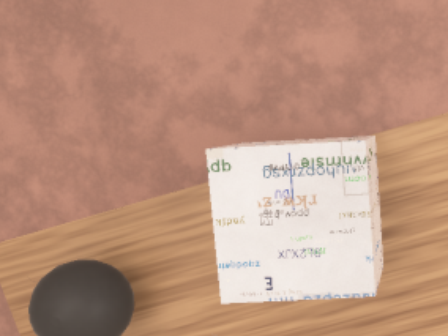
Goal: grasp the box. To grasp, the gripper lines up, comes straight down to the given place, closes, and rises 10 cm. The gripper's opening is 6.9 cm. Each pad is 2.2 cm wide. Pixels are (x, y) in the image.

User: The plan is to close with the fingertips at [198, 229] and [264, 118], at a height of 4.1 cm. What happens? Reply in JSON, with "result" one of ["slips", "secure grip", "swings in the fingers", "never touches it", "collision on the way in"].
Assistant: {"result": "slips"}
